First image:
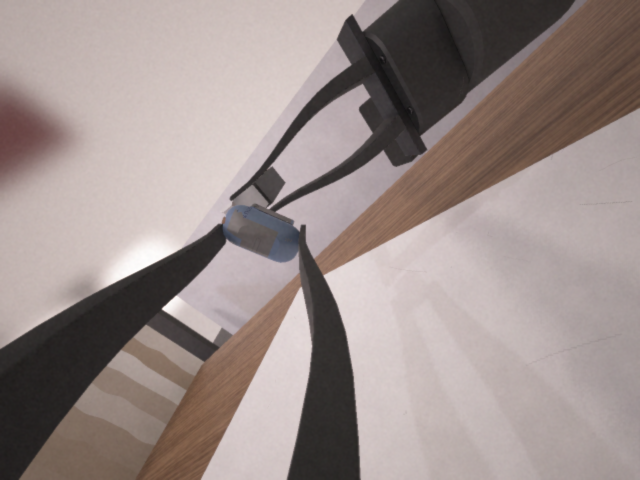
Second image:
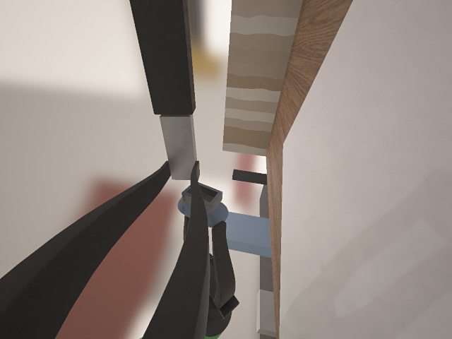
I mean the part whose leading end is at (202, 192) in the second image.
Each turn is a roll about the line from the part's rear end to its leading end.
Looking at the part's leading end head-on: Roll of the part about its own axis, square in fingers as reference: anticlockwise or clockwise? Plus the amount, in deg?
Anticlockwise, 24°
